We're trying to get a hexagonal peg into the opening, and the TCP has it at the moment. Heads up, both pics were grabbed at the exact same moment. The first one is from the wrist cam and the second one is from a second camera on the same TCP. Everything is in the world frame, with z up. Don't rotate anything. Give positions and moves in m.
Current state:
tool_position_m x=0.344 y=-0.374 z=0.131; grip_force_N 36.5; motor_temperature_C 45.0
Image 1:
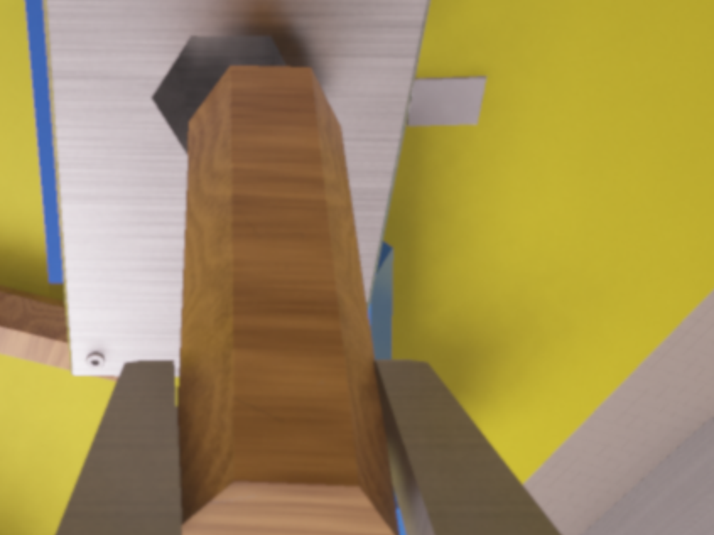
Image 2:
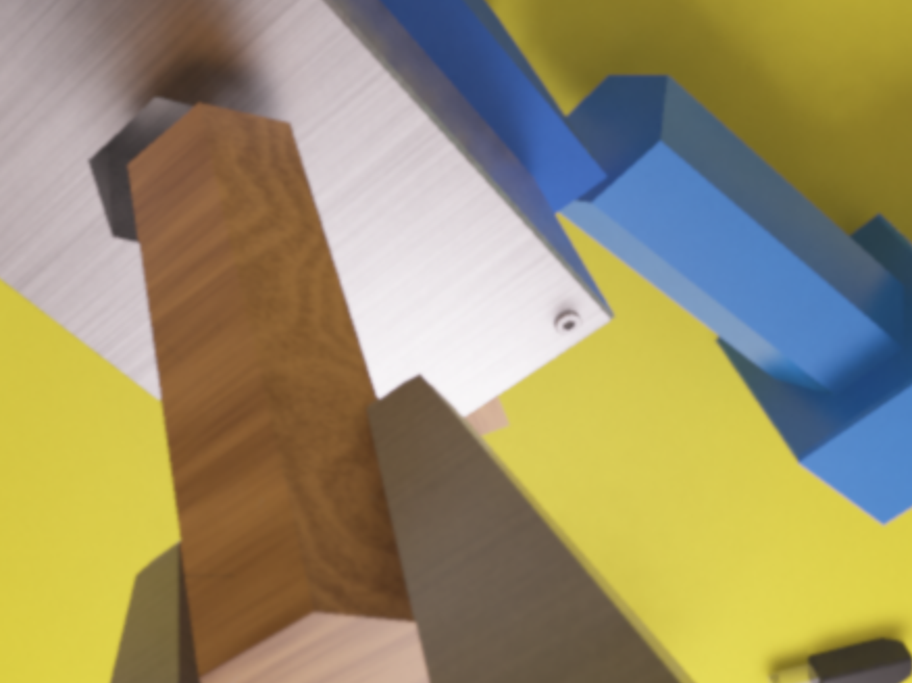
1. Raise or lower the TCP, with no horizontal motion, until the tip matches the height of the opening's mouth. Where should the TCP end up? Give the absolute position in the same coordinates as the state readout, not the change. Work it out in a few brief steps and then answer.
Now at x=0.344 y=-0.374 z=0.131
Move by x=0.000 y=0.000 z=-0.007
x: 0.344 + 0.000 = 0.344
y: -0.374 + 0.000 = -0.374
z: 0.131 - 0.007 = 0.124
Answer: x=0.344 y=-0.374 z=0.124
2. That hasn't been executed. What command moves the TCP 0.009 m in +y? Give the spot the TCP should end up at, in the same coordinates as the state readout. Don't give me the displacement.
x=0.344 y=-0.365 z=0.131
